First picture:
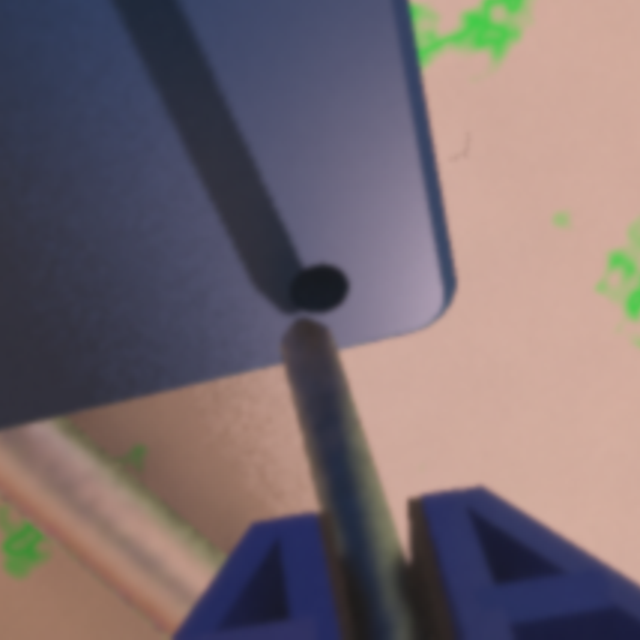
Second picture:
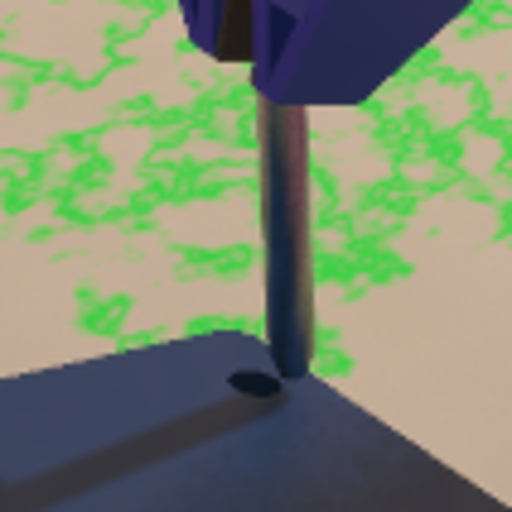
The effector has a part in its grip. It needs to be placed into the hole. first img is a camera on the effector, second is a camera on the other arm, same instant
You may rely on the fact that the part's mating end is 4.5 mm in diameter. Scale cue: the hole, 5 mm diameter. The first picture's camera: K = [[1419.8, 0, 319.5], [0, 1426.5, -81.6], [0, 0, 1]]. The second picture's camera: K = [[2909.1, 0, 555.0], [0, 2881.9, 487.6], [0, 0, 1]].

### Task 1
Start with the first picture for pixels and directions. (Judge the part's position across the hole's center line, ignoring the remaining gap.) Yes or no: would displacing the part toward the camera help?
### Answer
Yes

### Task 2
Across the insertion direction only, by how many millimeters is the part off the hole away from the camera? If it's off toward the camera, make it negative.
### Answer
+3 mm

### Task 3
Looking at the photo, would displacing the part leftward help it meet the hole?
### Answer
No

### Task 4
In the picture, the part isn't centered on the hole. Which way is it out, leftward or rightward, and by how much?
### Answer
Leftward, 2 mm

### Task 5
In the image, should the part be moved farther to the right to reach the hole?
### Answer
Yes

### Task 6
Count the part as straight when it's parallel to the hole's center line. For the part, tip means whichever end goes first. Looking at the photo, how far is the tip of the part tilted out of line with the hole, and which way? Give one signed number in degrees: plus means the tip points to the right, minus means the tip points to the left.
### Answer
-3°

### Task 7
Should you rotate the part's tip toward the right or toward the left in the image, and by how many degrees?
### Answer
Toward the right, 3°

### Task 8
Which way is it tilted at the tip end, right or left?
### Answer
left

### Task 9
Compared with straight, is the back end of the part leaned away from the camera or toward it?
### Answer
Toward the camera

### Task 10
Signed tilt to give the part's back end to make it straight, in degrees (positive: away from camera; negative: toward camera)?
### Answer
+11°
